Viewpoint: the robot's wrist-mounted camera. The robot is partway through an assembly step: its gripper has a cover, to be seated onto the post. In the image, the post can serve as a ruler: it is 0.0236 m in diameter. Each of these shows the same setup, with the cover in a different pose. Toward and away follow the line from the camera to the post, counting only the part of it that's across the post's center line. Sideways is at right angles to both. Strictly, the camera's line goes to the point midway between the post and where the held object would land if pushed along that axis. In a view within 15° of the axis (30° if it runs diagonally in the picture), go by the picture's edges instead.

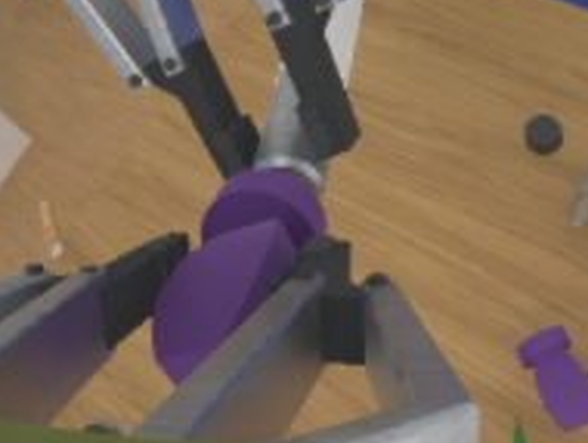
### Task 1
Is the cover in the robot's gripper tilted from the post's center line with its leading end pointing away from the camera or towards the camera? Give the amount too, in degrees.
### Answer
away, 14°

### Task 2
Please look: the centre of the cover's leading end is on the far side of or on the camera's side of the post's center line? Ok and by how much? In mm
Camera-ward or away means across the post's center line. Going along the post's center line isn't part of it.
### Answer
far side, 0.9 mm
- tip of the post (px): (286, 189)
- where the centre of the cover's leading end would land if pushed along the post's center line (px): (277, 189)
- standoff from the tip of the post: 12.5 mm

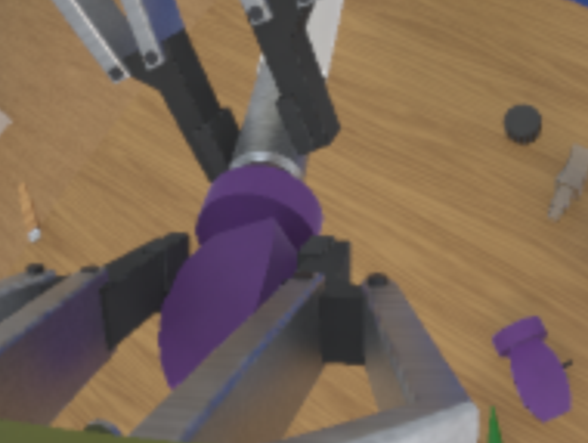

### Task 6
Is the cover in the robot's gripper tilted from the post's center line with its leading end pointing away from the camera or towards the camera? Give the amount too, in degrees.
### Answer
away, 7°

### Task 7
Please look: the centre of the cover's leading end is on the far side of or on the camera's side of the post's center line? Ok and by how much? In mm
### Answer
camera's side, 2.3 mm
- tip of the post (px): (265, 183)
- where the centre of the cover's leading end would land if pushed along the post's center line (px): (271, 179)
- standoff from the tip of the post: 12.9 mm

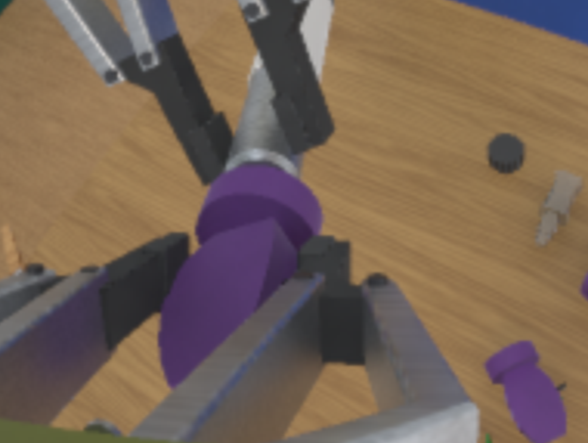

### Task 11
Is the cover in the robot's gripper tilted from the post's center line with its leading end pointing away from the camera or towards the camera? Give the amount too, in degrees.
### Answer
away, 2°
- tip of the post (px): (260, 183)
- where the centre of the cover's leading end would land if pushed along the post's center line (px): (269, 183)
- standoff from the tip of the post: 12.0 mm

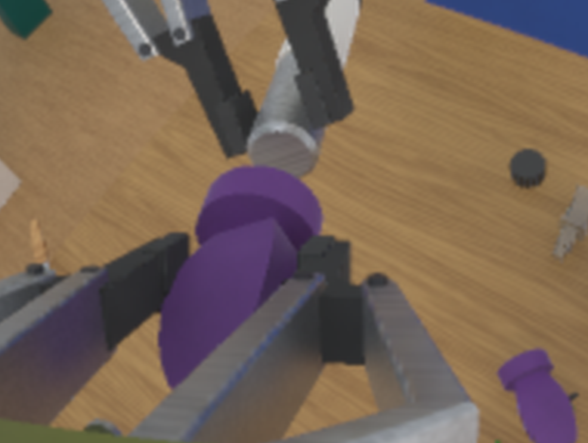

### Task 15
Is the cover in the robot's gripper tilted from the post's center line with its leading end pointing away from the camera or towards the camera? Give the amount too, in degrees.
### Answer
0°

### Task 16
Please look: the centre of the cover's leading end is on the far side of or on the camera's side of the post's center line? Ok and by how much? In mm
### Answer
0.0 mm
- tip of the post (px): (281, 155)
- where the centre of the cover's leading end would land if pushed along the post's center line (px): (281, 155)
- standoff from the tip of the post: 26.7 mm

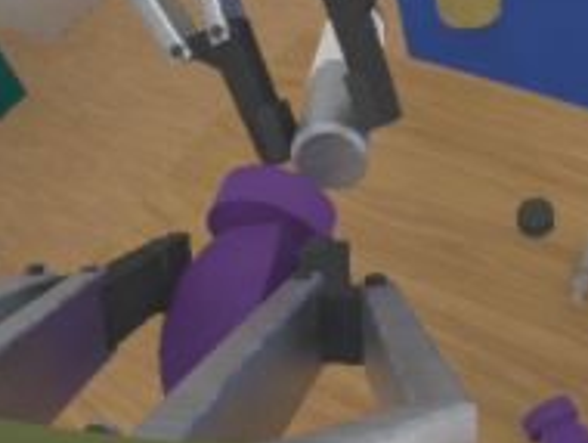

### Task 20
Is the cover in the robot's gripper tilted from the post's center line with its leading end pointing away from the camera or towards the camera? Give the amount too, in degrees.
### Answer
towards, 20°

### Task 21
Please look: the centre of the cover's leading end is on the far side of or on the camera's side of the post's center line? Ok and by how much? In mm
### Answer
far side, 9.2 mm
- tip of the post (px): (328, 161)
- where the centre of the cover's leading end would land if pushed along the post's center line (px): (285, 178)
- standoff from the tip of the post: 14.1 mm

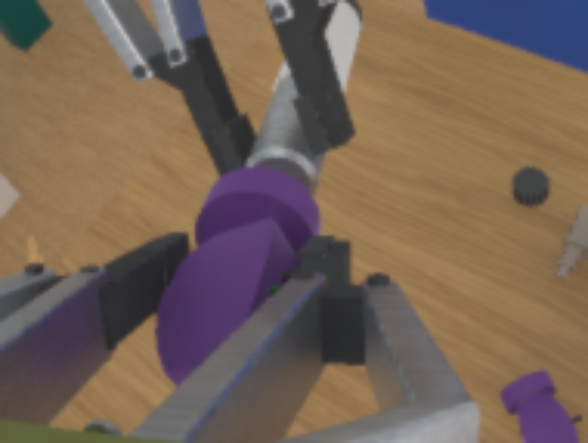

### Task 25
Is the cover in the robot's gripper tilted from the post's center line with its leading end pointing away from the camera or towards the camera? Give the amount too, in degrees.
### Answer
away, 5°
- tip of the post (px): (279, 182)
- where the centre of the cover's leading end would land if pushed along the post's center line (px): (273, 182)
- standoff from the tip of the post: 16.2 mm

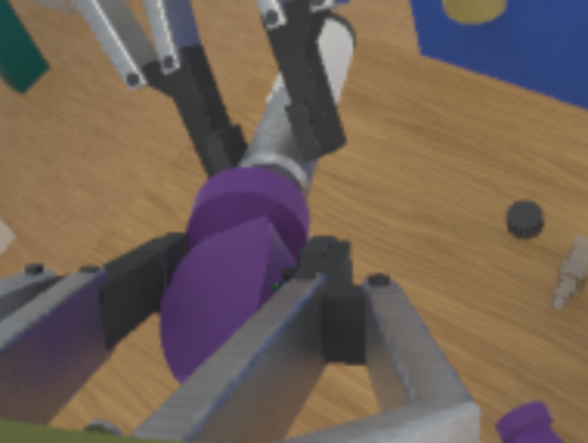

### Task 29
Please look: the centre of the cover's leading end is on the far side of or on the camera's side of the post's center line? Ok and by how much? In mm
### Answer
far side, 1.3 mm
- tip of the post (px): (270, 189)
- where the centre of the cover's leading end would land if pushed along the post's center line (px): (261, 189)
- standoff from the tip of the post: 13.8 mm
